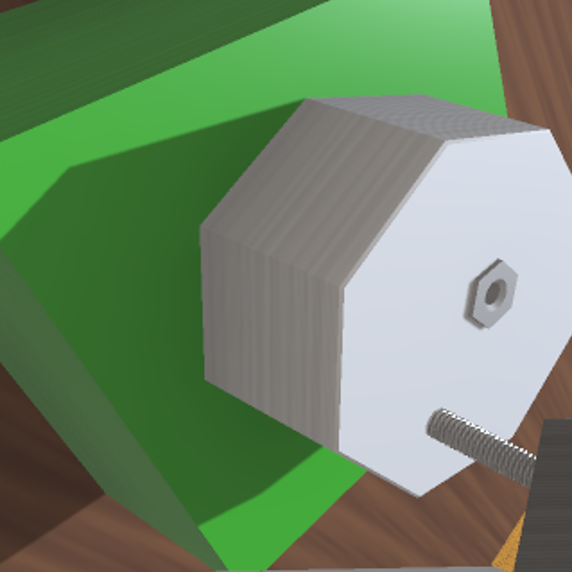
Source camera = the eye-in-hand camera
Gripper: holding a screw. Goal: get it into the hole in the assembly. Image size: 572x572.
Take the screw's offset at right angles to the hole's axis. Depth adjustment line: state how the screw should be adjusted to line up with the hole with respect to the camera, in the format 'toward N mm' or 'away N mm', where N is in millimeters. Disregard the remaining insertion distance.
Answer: away 36.5 mm
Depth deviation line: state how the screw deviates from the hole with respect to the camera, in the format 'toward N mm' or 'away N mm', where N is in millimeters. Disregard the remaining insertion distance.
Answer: toward 36.5 mm
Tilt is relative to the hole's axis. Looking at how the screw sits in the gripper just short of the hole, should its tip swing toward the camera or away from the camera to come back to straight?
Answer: Its tip should swing 7° away from the camera.
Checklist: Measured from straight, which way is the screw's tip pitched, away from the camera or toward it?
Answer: The tip is pitched 7° toward the camera.
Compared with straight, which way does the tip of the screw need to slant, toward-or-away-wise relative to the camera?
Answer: Away from the camera
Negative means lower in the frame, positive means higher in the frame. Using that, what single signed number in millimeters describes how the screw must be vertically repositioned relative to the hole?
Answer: +21.1 mm
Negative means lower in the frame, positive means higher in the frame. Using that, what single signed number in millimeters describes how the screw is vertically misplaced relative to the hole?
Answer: -21.1 mm
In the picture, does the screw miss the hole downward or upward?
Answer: It misses downward in the picture.
